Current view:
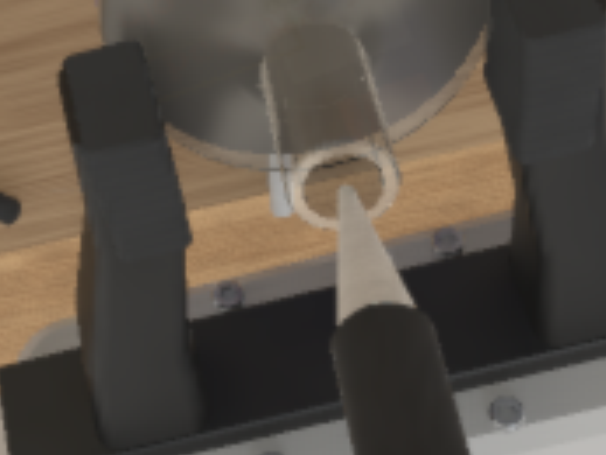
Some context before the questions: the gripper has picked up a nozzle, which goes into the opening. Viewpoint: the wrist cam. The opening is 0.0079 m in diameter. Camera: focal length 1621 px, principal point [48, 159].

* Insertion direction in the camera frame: [-0.01, -0.60, 0.80]
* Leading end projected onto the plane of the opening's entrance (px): [345, 187]
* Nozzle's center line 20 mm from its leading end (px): [381, 333]
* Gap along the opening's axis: 0.05 cm
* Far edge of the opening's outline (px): [351, 218]

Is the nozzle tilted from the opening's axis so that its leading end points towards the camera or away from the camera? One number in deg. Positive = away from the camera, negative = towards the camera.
0
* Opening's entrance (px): [343, 187]

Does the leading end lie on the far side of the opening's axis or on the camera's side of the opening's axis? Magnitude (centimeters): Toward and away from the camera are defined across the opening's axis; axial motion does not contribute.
0.00 cm
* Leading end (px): [345, 190]
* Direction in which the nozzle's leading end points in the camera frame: [0.00, -0.60, 0.80]
